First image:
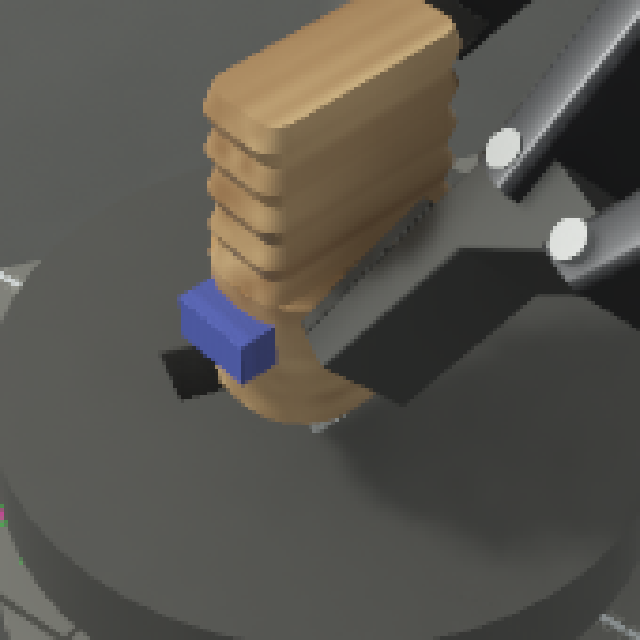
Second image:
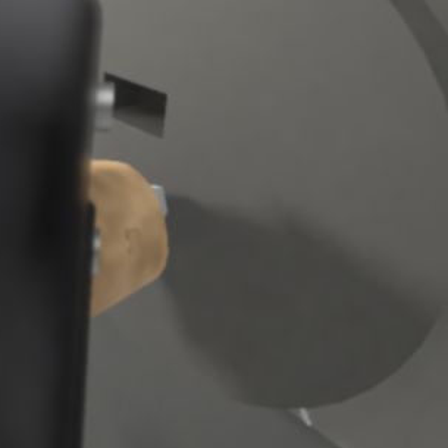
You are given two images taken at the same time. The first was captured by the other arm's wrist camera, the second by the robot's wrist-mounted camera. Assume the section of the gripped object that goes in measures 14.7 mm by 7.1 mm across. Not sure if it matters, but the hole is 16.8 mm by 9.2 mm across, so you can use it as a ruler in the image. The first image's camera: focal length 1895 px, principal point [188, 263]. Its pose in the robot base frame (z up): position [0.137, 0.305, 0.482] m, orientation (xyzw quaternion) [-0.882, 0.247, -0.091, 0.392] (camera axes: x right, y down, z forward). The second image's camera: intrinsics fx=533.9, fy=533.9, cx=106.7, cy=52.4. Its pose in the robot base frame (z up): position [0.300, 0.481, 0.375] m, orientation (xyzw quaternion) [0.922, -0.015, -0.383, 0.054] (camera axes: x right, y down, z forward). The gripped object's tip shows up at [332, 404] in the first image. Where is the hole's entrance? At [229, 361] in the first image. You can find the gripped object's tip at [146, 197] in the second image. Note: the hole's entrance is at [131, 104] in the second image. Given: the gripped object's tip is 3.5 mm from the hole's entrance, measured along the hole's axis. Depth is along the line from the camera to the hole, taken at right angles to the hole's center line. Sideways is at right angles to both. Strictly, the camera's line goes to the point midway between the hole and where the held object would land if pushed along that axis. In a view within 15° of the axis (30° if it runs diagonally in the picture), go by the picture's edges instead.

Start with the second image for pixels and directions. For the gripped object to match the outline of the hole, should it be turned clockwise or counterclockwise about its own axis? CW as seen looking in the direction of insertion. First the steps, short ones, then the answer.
Across its tip, its midline runs from [143, 185] to [148, 209]
Matched to the hole, that would run from [147, 186] to [145, 208]
So it's rolled about 21° counterclockwise
=> Clockwise

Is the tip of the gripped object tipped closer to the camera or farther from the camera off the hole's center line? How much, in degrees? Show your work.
Tip at [146, 197]
10 mm back along its center line: [108, 214]
If it were straight, that would be at [109, 214]
The difference has a component of 0.8 px farther from the camera
At about 3.64 px/mm, that's 0.8 / 3.64 = 0.2 mm
Its tail end leans asin(0.2 / 10) = 1° that way, so its tip points closer to the camera
=> 1 deg closer

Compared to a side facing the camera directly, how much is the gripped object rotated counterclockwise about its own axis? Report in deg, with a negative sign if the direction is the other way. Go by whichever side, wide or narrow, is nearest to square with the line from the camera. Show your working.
Across its tip, its midline runs from [143, 185] to [148, 209]
Square to the camera, that would run from [141, 185] to [151, 208]
So it's rolled about 20° clockwise
=> -20

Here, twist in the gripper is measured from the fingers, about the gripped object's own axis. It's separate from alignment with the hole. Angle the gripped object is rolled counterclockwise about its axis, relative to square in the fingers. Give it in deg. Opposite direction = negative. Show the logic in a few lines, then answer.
Across its tip, its midline runs from [143, 185] to [148, 209]
Square in the fingers, that would run from [147, 186] to [145, 208]
So it's rolled about 21° counterclockwise
=> 21

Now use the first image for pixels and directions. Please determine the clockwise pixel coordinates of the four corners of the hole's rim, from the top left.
[160, 353], [275, 324], [299, 368], [181, 399]

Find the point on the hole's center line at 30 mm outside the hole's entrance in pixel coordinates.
[225, 192]

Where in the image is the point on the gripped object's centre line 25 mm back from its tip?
[332, 265]

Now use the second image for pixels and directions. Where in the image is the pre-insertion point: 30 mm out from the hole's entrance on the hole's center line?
[5, 138]

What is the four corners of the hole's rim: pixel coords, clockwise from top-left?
[104, 72], [166, 94], [161, 140], [100, 113]

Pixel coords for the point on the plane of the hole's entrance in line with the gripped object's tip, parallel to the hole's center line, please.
[157, 192]

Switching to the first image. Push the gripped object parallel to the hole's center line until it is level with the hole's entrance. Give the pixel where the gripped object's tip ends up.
[331, 423]

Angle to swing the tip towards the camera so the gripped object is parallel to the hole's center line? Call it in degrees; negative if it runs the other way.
1
